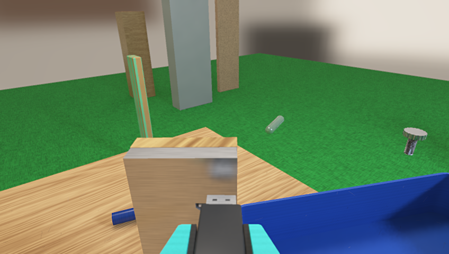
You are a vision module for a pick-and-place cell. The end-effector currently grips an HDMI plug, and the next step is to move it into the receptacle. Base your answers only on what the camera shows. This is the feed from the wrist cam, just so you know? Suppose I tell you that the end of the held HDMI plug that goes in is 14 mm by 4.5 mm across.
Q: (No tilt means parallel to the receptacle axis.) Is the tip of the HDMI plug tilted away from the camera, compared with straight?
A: Yes
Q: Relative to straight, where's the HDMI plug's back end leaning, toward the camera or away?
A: It's leaning toward the camera.
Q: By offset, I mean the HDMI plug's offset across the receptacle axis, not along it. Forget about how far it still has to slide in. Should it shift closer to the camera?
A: No
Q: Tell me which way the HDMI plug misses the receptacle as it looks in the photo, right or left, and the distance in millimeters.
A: Right, 6 millimeters
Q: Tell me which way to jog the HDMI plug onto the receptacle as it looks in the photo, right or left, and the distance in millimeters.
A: Left, 6 millimeters
